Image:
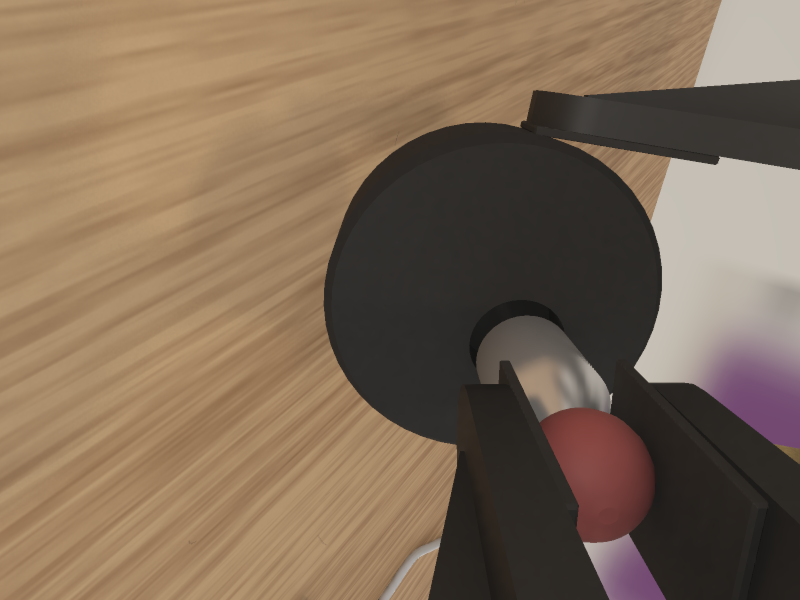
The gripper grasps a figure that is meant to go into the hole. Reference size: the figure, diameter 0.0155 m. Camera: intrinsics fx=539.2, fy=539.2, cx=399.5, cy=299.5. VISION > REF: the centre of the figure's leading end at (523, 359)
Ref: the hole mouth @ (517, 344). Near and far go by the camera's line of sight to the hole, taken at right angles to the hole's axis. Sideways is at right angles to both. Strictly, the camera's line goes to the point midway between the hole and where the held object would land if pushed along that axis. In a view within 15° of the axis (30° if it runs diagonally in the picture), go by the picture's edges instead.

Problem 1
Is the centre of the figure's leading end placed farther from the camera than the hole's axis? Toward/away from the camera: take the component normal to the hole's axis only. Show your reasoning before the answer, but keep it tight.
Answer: Leading end at (523, 359), hole at (517, 344)
Gap along the axis ≈ 1.9 mm
Pushed straight in, it lands at (520, 354)
Its miss has a component of 10.6 px farther from the camera
Scale that way ≈ 5.33 px/mm
Offset = 10.6 / 5.33 = 2.0 mm
Answer: Yes
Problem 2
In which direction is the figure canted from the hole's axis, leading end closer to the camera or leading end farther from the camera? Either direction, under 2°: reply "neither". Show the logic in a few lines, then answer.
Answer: If it were straight, the figure would be seen about 31° from end-on
It's seen about 27° from end-on
Its rear end leans 31 - 27 = 4° closer to the camera, so its leading end points farther from the camera
Answer: Farther
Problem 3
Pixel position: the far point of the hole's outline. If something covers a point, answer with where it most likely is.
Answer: (535, 381)
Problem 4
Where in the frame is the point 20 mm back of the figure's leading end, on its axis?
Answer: (557, 423)
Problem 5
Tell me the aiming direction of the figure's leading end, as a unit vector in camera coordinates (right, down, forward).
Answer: [0.00, -0.30, 0.96]
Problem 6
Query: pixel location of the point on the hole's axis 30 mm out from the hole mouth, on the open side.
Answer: (575, 464)
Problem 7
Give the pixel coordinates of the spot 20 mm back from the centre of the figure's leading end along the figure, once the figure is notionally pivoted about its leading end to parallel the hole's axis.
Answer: (559, 434)
